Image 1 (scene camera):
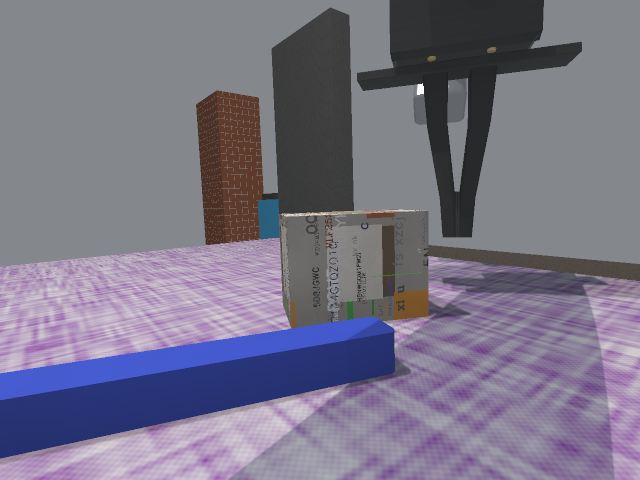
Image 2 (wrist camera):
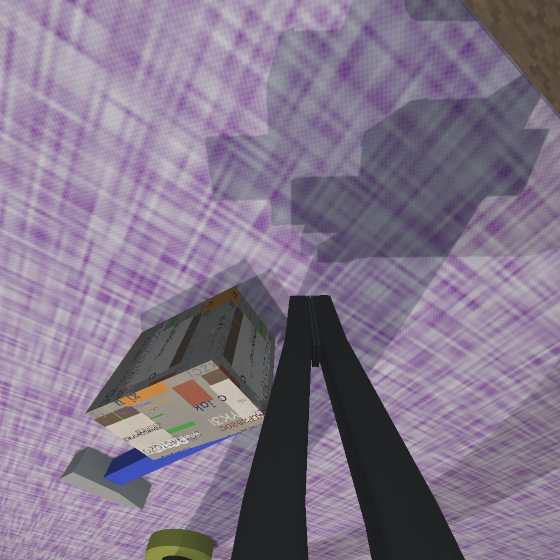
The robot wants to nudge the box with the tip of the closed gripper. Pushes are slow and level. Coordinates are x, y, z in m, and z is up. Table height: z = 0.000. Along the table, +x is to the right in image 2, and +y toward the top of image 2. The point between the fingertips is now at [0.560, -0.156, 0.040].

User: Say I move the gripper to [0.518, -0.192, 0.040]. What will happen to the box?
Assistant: It slides along with almost no turn.

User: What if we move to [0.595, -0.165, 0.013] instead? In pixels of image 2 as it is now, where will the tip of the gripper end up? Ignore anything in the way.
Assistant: [367, 291]

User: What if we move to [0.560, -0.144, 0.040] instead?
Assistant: [311, 282]

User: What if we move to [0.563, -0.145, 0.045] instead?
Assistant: [319, 290]

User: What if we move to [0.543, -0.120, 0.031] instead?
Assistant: [272, 222]

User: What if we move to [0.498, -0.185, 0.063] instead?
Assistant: [168, 387]

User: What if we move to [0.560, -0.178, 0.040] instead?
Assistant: [307, 341]

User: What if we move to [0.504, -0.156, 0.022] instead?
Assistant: [199, 284]
